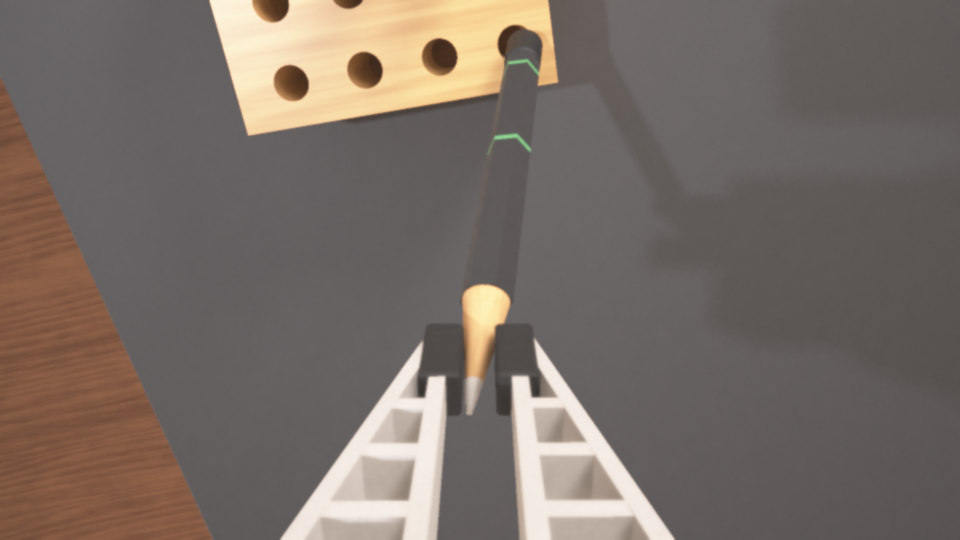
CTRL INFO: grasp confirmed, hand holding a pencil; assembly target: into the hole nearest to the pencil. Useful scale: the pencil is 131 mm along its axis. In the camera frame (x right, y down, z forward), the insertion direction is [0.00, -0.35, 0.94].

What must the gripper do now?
Tilt the pencil's back end 7 deg right and 25 deg up in the image, pivoting on its leading end. Shift the pencil 2.9 mm left. Then push it straight in.
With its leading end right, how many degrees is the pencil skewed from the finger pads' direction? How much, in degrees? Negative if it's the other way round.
7
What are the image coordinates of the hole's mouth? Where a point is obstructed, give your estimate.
(515, 43)
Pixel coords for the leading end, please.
(525, 44)
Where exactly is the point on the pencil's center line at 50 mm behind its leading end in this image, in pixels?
(511, 137)
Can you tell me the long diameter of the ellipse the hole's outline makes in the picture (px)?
39 px
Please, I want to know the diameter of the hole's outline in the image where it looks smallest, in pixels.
36 px
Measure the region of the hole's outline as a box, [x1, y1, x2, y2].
[497, 24, 533, 62]
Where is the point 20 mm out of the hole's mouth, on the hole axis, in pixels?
(518, 45)
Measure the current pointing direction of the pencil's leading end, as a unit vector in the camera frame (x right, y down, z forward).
[0.12, -0.71, 0.69]
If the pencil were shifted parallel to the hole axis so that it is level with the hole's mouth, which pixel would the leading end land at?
(524, 44)
